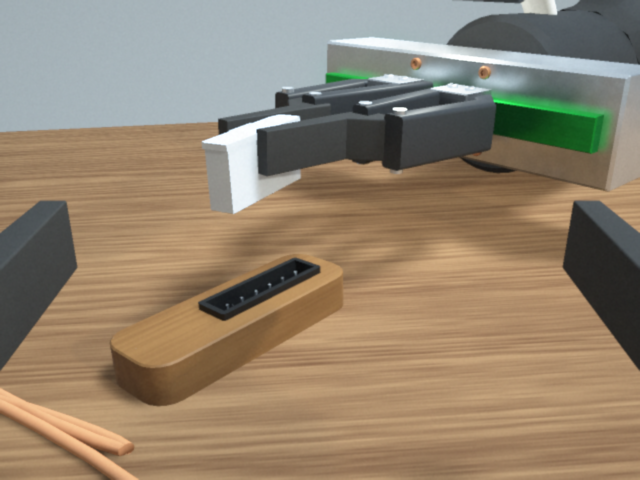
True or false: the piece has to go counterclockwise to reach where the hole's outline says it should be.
False.
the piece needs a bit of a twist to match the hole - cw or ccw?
cw
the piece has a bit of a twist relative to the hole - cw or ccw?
ccw
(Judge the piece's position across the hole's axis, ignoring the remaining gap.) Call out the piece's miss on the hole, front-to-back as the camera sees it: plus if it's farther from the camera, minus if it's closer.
+13.5 mm
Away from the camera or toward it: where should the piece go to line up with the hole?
Toward it
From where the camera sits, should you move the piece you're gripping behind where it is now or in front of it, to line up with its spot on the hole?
In front
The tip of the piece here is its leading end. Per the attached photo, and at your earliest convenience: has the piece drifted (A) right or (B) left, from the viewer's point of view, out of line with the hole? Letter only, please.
A
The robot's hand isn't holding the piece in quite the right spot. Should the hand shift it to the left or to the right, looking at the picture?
It should shift it to the left.
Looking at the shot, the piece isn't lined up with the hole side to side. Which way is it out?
Right
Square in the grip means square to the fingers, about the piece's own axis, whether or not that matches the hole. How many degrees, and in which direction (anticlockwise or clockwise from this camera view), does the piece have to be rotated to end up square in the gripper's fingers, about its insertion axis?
16°, clockwise
